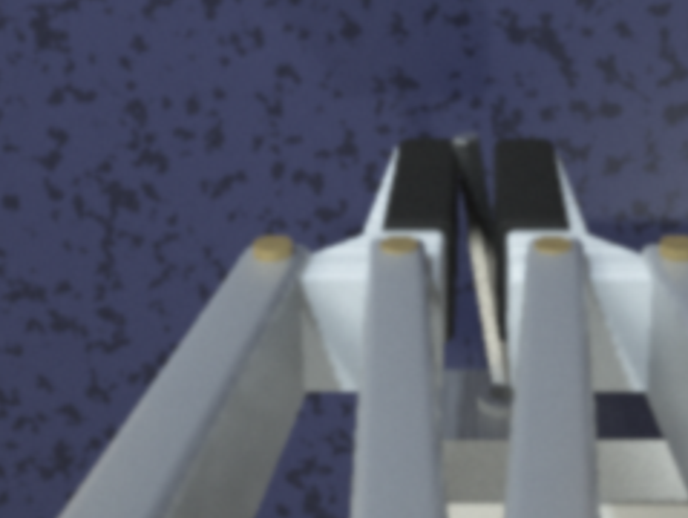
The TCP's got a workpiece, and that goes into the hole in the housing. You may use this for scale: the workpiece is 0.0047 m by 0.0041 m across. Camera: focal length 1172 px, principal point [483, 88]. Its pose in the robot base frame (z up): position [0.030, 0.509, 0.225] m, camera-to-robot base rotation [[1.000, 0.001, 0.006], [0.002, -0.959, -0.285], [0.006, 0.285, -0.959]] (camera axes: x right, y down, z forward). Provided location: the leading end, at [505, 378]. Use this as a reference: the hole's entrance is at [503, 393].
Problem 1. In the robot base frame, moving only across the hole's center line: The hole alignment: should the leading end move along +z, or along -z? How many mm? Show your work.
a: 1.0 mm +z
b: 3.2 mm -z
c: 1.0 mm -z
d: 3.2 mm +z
Move right ≈ -0.2 mm, along [1.00, 0.00, 0.03]
Move to the far side ≈ 3.2 mm, along [0.03, 0.00, -1.00]
z: -0.2 × 0.03 + 3.2 × -1.0 = -3.2 mm
Answer: b
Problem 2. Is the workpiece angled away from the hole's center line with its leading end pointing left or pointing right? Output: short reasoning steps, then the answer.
Leading end at [505, 378]
30 mm back along its center line: [477, 209]
If it were straight, that would be at [506, 207]
The difference has a component of 29.1 px left
At about 6.4 px/mm, that's 29.1 / 6.4 = 4.5 mm
Its tail end leans asin(4.5 / 30) = 9° that way, so its leading end points right
Answer: right
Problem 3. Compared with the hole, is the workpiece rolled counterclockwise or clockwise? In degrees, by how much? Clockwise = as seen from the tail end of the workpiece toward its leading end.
Can't tell exactly from this view: somewhere between 25° clockwise and 20° counterclockwise. I'd look again from closer, or from another side.
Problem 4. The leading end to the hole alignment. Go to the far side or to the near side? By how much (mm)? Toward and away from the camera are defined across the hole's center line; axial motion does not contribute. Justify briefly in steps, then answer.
Leading end at [505, 378], hole at [503, 393]
Gap along the axis ≈ 4.6 mm
Pushed straight in, it lands at [505, 403]
Its miss has a component of 10.3 px to the near side
Scale that way ≈ 3.24 px/mm
Offset = 10.3 / 3.24 = 3.2 mm
Answer: far side, 3.2 mm
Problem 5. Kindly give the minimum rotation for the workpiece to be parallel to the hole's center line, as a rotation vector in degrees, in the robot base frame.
[0, 0, -9]
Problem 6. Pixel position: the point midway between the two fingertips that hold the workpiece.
[476, 190]
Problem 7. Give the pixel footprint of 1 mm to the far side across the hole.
3.2
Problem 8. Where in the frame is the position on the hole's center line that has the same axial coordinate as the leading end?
[504, 368]
